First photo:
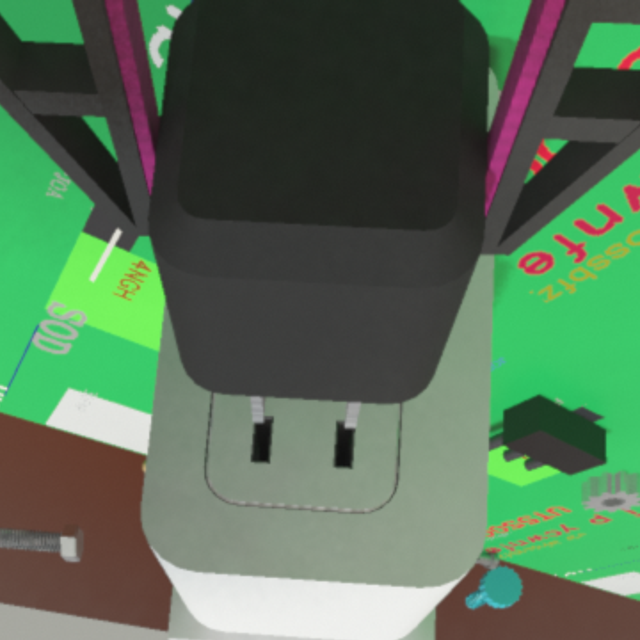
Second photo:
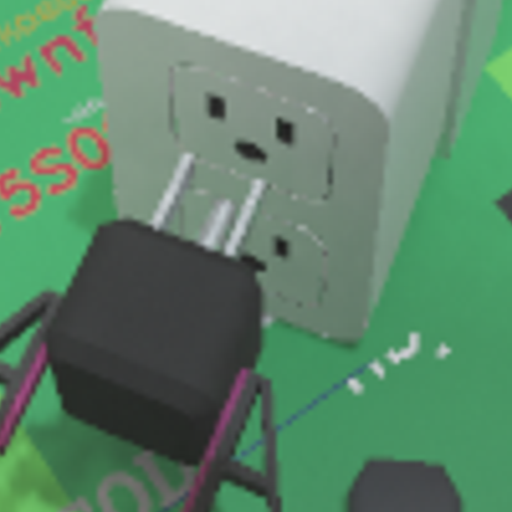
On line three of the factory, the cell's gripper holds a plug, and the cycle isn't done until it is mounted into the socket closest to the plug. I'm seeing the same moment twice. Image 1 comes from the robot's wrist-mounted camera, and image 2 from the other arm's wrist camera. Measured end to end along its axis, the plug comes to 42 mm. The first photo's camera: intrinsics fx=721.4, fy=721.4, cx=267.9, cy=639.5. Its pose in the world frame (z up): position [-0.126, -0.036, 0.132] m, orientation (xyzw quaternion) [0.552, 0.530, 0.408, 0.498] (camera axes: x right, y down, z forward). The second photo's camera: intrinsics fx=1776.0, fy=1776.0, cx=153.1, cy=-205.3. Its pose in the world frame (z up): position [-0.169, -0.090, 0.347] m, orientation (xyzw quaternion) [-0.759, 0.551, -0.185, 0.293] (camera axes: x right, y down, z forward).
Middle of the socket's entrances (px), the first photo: (305, 411)
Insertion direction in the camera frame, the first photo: [0.02, 0.17, 0.98]
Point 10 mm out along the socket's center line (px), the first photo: (307, 376)
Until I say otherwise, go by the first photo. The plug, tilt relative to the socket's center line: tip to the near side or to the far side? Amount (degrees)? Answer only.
0°
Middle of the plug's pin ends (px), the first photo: (308, 371)
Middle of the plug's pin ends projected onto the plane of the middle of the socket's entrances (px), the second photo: (250, 135)
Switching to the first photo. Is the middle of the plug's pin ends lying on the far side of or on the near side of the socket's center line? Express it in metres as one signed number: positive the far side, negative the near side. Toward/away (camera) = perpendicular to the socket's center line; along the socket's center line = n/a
0.0002
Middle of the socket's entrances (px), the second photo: (250, 134)
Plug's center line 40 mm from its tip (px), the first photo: (322, 117)
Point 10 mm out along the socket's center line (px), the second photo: (228, 183)
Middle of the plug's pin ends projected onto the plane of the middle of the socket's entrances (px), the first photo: (305, 409)
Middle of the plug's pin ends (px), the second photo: (226, 189)
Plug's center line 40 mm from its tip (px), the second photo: (128, 405)
